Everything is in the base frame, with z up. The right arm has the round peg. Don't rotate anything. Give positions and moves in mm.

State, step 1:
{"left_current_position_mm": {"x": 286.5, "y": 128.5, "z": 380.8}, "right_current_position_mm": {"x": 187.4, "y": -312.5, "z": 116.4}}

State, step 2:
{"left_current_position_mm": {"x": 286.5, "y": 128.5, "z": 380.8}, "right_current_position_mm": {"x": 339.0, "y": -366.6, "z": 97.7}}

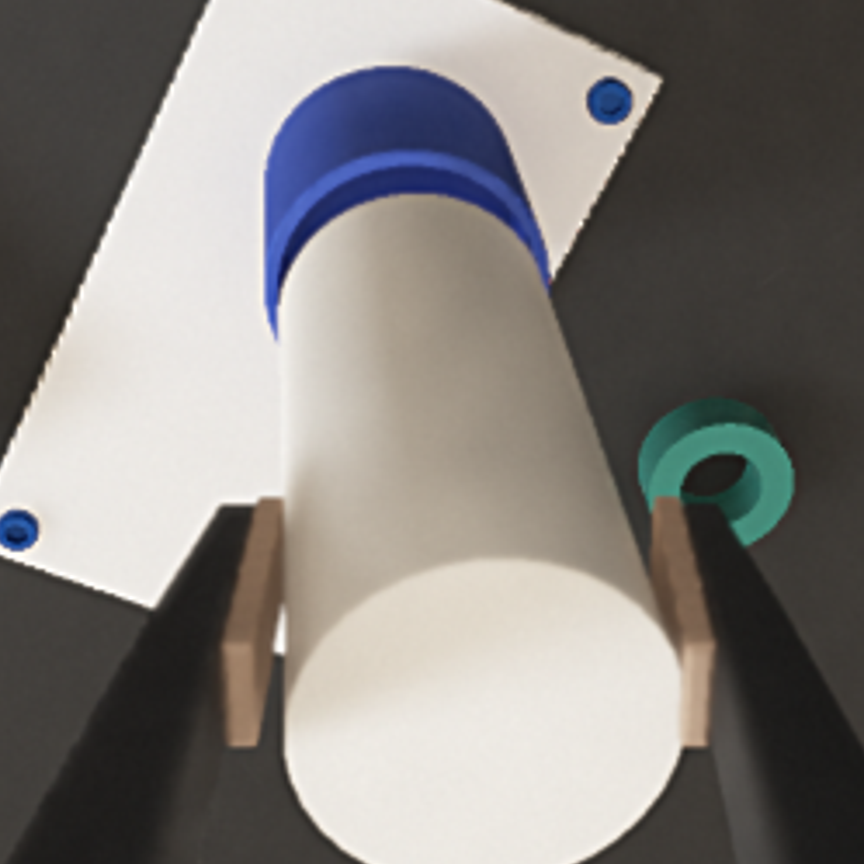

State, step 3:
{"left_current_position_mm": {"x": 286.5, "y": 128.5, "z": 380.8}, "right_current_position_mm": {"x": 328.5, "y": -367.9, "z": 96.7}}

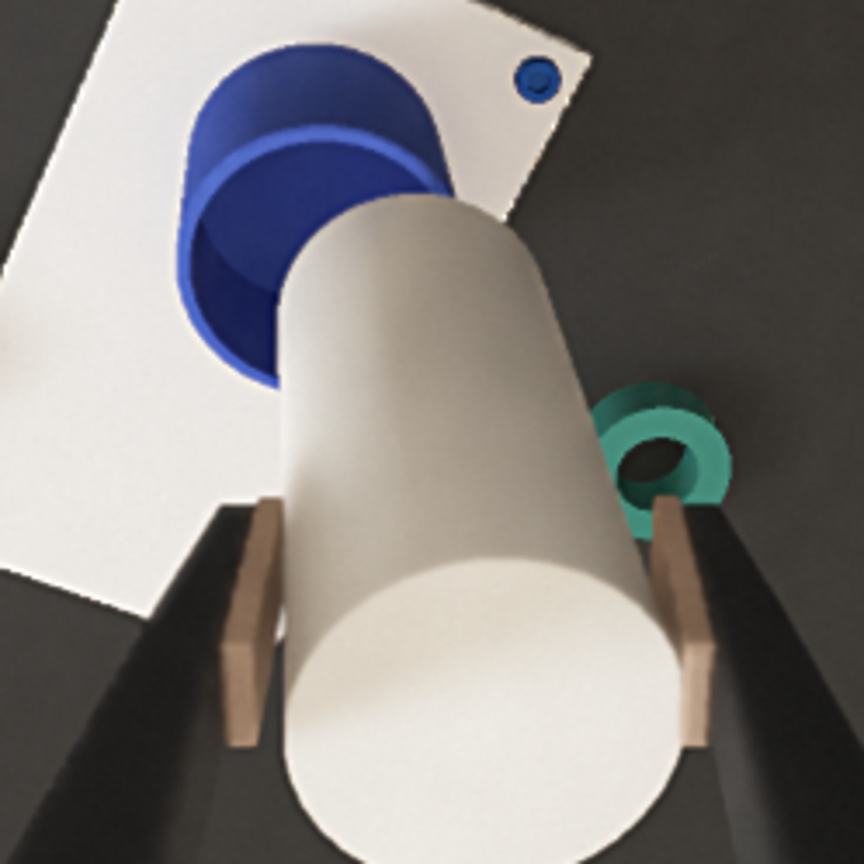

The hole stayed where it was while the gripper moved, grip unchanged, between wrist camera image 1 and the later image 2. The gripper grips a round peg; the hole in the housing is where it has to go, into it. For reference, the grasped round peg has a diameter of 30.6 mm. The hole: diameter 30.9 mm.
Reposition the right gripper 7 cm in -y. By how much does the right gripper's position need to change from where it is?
{"x": 0.0, "y": -70.0, "z": 0.0}
